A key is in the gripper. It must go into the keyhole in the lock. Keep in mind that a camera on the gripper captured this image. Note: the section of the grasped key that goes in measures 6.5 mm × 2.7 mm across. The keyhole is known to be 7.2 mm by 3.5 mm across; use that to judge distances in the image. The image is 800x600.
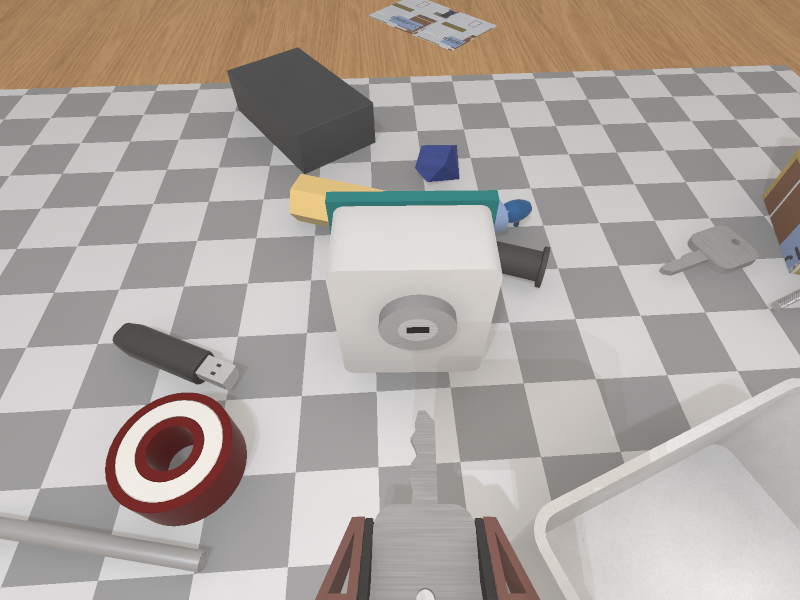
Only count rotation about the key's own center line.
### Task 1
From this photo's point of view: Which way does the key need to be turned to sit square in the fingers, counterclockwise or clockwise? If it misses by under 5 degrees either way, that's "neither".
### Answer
neither
